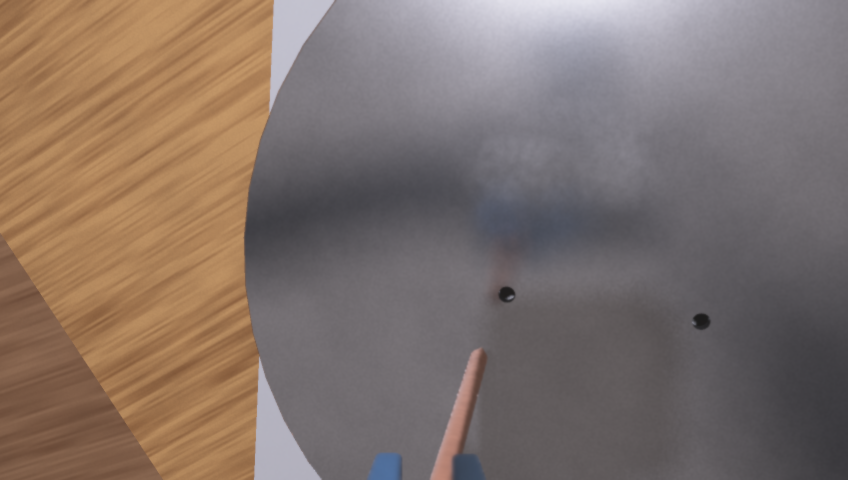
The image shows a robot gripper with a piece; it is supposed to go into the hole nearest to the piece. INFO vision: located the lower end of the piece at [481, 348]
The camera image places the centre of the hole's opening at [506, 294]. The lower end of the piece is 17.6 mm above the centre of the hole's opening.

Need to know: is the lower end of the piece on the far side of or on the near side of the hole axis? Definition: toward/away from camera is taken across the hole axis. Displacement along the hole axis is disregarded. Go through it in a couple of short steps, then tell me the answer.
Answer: Tip at [481, 348], hole at [506, 294]
Gap along the axis ≈ 17.6 mm
Pushed straight in, it lands at [488, 324]
Its miss has a component of 33.6 px to the far side
Scale that way ≈ 3.67 px/mm
Offset = 33.6 / 3.67 = 9.2 mm
Answer: far side
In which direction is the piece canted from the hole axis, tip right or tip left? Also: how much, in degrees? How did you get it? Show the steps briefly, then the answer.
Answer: Tip at [481, 348]
50 mm back along its center line: [452, 448]
If it were straight, that would be at [452, 448]
The difference has a component of 0.0 px right
At about 5.62 px/mm, that's 0.0 / 5.62 = 0.0 mm
Its rear end leans asin(0.0 / 50) = 0° that way
Answer: 0°
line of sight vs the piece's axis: 22°
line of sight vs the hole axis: 18°
